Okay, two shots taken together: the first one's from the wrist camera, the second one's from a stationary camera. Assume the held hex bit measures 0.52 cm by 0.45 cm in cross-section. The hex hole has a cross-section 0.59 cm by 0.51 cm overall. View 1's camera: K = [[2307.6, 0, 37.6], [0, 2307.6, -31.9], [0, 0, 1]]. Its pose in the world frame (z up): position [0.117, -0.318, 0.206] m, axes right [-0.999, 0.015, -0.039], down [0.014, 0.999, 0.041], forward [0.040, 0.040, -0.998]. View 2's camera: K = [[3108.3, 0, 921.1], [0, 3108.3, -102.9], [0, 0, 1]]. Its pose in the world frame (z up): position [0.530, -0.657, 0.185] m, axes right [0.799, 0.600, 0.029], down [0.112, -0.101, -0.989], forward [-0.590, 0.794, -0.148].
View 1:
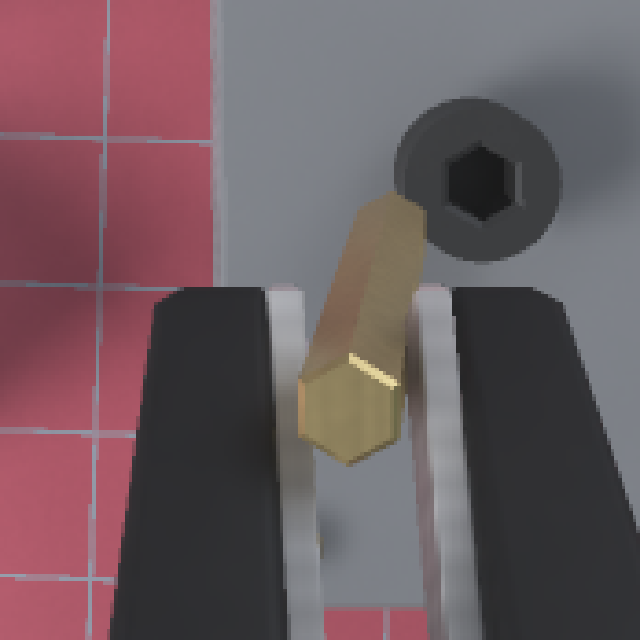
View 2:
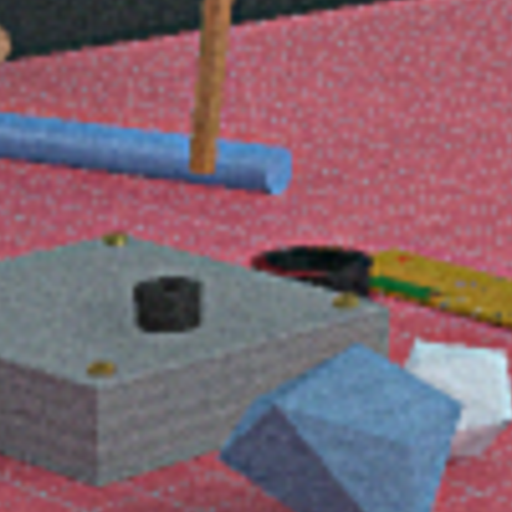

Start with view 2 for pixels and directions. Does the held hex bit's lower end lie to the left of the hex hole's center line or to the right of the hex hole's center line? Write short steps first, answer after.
Tip at (201, 171), hex hole at (168, 285)
Gap along the axis ≈ 23.4 mm
Pushed straight in, it lands at (202, 296)
Its miss has a component of 33.5 px to the right
Scale that way ≈ 5.61 px/mm
Offset = 33.5 / 5.61 = 6.0 mm
So: Right
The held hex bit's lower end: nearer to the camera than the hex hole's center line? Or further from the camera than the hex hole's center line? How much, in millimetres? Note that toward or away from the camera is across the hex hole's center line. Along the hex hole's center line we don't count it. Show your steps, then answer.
Tip at (201, 171), hex hole at (168, 285)
Gap along the axis ≈ 23.4 mm
Pushed straight in, it lands at (202, 296)
Its miss has a component of 11.4 px nearer to the camera
Scale that way ≈ 1.49 px/mm
Offset = 11.4 / 1.49 = 7.7 mm
So: 7.7 mm nearer
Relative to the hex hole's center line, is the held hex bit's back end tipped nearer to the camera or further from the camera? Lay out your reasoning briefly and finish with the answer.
If it were straight, the held hex bit would be seen about 76° from end-on
It's seen about 70° from end-on
Its back end leans 76 - 70 = 6° nearer to the camera, so its tip points further from the camera
So: Nearer
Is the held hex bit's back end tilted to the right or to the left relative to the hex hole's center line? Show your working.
Tip at (201, 171)
30 mm back along its center line: (216, 13)
If it were straight, that would be at (200, 8)
The difference has a component of 15.8 px to the right
At about 5.72 px/mm, that's 15.8 / 5.72 = 2.8 mm
Its back end leans asin(2.8 / 30) = 5° that way, so its tip points to the left
So: Right
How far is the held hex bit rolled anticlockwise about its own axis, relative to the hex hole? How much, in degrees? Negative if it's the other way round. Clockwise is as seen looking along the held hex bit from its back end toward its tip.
-1
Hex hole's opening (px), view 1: (482, 184)
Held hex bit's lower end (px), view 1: (391, 227)
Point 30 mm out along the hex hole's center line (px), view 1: (553, 246)
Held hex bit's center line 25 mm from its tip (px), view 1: (376, 293)
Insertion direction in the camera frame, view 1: [0.04, -0.04, 1.00]
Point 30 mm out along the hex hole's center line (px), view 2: (167, 126)
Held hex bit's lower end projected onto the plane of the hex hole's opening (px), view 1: (357, 182)
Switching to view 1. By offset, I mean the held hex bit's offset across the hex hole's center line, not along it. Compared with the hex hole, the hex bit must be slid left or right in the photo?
Right
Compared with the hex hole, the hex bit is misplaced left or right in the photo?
Left
